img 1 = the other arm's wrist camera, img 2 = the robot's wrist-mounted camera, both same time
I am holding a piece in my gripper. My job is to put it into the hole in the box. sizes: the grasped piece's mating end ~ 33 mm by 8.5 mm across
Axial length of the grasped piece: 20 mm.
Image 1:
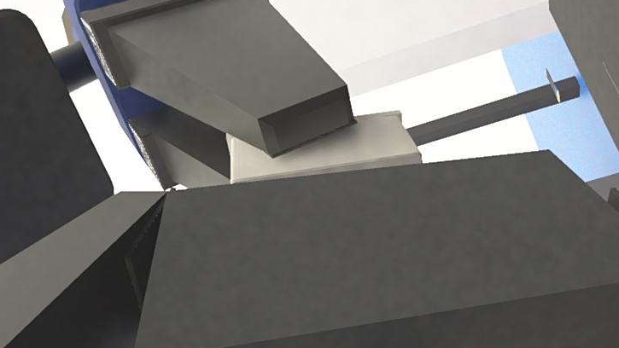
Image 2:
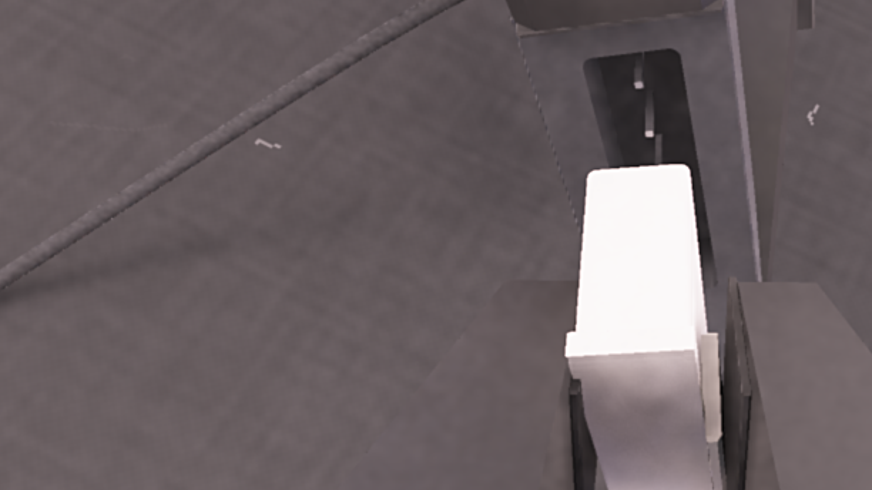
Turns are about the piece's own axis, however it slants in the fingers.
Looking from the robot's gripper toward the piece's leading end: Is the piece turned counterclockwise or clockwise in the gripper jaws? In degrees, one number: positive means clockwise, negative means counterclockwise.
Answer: -6
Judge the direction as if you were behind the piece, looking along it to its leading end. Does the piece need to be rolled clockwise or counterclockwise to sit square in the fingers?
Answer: Clockwise
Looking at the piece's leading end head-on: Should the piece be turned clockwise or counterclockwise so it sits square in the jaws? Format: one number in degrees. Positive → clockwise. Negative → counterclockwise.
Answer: -6
